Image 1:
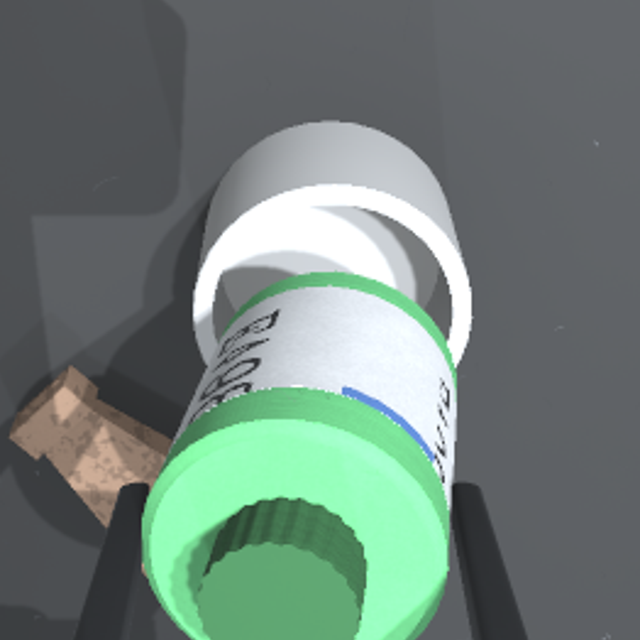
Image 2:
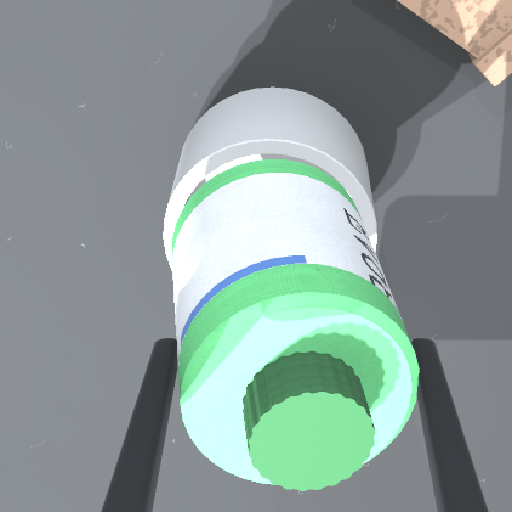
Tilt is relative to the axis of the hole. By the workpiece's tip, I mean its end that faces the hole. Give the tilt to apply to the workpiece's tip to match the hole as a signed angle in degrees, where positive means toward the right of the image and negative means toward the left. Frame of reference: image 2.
+8°

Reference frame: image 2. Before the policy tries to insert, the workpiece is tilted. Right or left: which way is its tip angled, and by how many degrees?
Left, 8 degrees

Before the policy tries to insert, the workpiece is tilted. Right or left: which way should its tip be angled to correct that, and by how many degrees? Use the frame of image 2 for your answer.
Right, 8 degrees

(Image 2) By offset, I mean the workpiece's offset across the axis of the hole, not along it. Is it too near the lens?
Yes

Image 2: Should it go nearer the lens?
No

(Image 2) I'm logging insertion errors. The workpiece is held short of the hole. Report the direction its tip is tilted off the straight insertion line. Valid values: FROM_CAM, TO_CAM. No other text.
TO_CAM

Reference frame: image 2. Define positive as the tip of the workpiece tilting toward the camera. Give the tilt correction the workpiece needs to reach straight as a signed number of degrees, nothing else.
-2

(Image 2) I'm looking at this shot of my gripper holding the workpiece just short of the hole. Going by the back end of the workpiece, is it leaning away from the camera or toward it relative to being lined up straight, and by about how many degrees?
Away from the camera, 2°

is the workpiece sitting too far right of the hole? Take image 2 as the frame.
no

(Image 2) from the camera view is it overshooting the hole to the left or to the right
to the left
